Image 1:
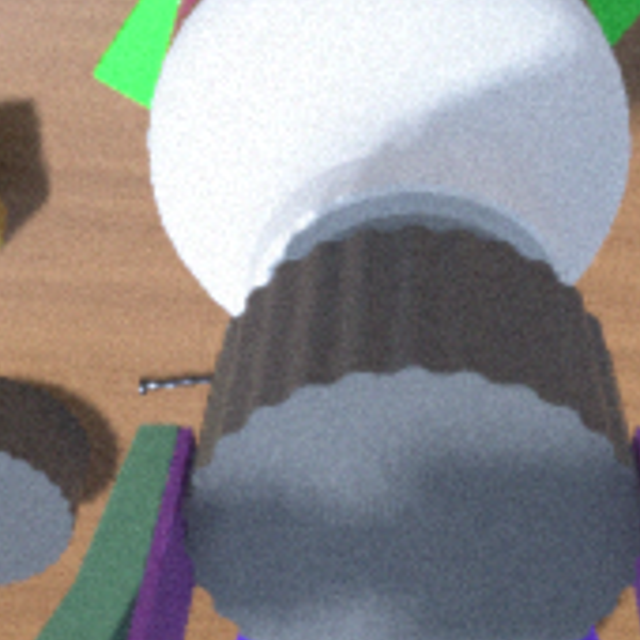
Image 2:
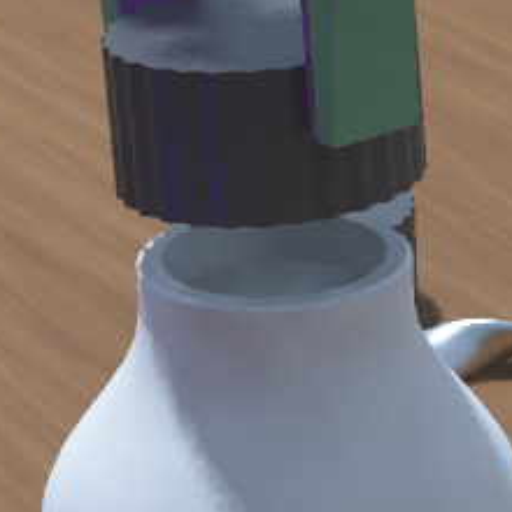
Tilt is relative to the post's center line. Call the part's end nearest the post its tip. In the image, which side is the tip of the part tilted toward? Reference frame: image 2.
Right
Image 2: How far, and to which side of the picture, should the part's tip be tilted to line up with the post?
2° to the left
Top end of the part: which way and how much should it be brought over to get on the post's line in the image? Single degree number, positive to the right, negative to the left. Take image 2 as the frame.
2°
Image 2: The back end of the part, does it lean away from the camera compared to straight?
Yes
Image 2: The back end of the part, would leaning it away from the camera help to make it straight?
No
